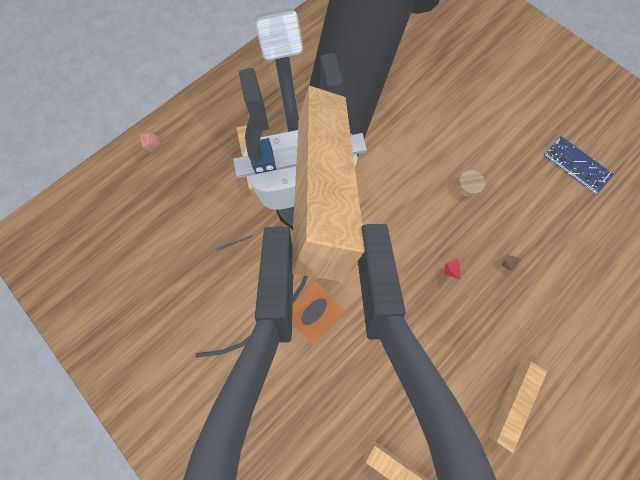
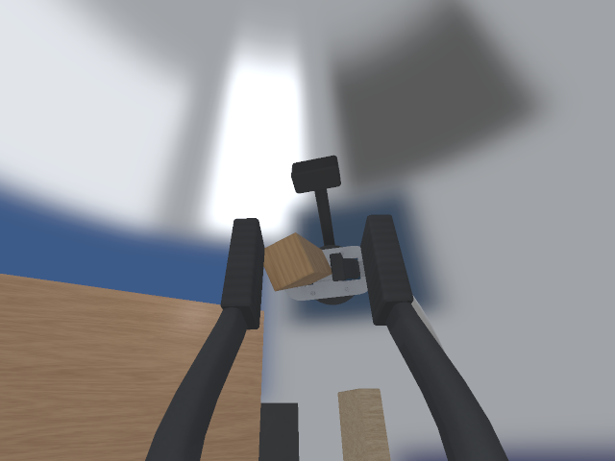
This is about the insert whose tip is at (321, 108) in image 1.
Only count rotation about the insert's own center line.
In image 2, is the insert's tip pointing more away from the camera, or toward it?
Toward
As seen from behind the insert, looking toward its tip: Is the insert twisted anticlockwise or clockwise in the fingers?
Clockwise
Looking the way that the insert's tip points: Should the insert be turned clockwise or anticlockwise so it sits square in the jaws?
Anticlockwise
